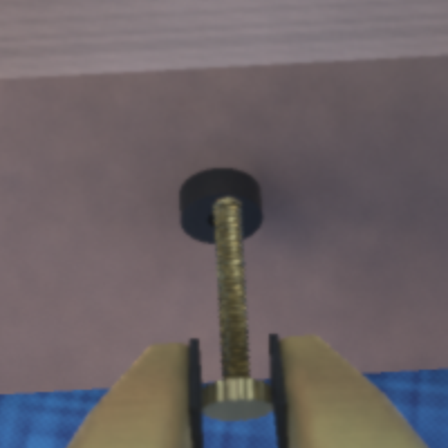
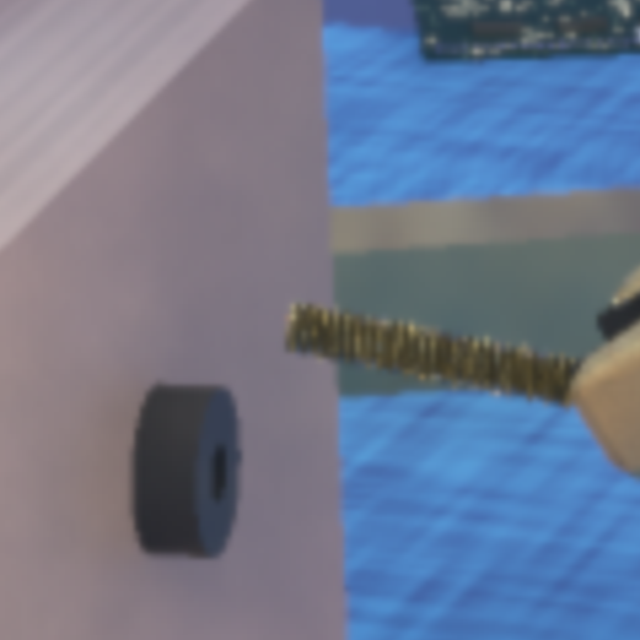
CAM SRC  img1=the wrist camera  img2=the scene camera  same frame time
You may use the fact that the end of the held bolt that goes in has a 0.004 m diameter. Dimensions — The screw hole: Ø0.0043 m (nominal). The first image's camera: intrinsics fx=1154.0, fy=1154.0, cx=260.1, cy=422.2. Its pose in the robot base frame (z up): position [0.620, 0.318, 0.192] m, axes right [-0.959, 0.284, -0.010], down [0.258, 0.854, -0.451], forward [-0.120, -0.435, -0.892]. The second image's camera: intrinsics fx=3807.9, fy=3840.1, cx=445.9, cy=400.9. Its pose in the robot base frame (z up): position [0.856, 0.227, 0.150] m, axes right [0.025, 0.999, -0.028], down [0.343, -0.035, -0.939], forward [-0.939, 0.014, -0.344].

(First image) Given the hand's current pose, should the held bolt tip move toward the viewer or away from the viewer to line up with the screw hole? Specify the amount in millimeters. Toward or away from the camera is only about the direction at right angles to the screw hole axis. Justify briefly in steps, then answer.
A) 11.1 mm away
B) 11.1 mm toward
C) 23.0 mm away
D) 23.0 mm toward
The first image: tip at (227, 204), screw hole at (221, 220)
The second image: tip at (291, 325), screw hole at (219, 472)
Let g be the gap along the axis, d the offset away from the first image's camera, and s the offset to the right in the first image
s ≈ 1.0 mm
In the first image it looks -2.1 mm out along the axis: 0.8 g + 0.6 d = -2.1
In the second image it looks -10.7 mm across the axis (down is positive): 0.93 d - 0.37 s = -10.7
Solving: g = 5.7 mm, d = -11.1 mm
So: A
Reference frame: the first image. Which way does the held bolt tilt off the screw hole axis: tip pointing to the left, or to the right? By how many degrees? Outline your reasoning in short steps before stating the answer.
Tip at (227, 204)
30 mm back along its center line: (237, 408)
If it were straight, that would be at (238, 393)
The difference has a component of 1.8 px to the left
At about 7.69 px/mm, that's 1.8 / 7.69 = 0.2 mm
Its tail end leans asin(0.2 / 30) = 0° that way
So: 0 degrees
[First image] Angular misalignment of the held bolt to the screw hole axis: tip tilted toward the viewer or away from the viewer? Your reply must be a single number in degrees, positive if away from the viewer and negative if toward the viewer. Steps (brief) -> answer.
Tip at (227, 204)
30 mm back along its center line: (237, 408)
If it were straight, that would be at (238, 393)
The difference has a component of 17.6 px away from the viewer
At about 3.61 px/mm, that's 17.6 / 3.61 = 4.9 mm
Its tail end leans asin(4.9 / 30) = 9° that way, so its tip points toward the viewer
So: -9
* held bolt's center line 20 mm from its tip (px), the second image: (562, 381)
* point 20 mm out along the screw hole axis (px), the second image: (488, 485)
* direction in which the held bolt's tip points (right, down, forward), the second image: [-0.97, -0.20, 0.15]
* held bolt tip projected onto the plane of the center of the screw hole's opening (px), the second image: (215, 322)
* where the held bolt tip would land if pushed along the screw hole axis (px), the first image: (225, 172)
